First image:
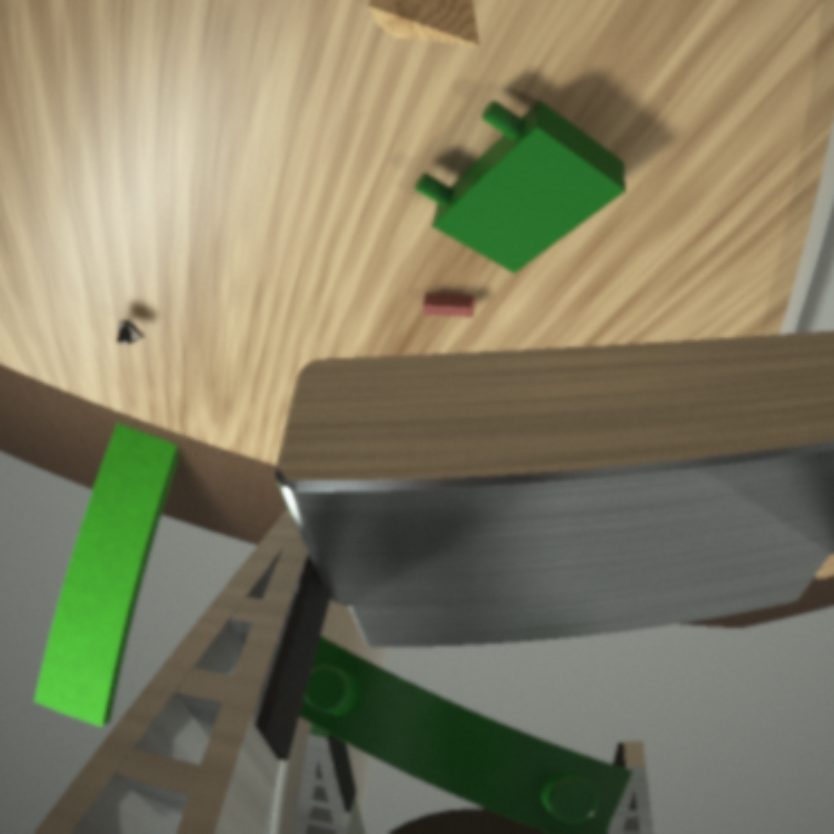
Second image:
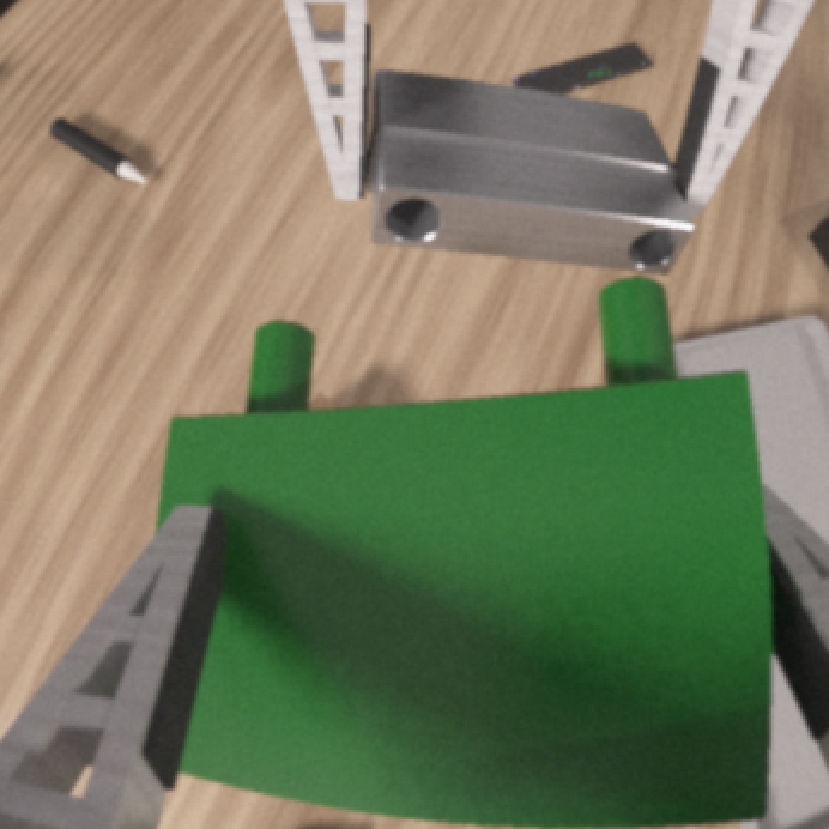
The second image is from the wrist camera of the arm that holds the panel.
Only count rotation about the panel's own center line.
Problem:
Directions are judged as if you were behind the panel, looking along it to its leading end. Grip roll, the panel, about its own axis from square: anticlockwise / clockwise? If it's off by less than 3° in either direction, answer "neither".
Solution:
Anticlockwise
